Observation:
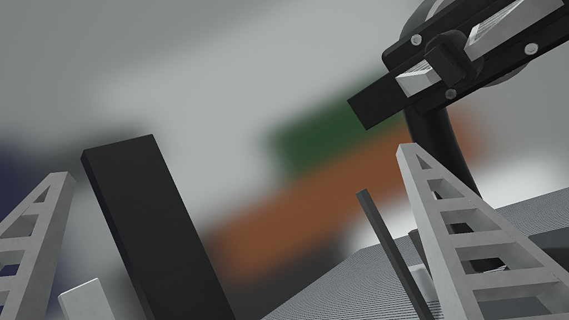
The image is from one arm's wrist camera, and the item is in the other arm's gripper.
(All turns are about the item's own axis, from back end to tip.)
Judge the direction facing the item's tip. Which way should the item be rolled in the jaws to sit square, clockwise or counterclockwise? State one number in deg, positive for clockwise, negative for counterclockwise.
7
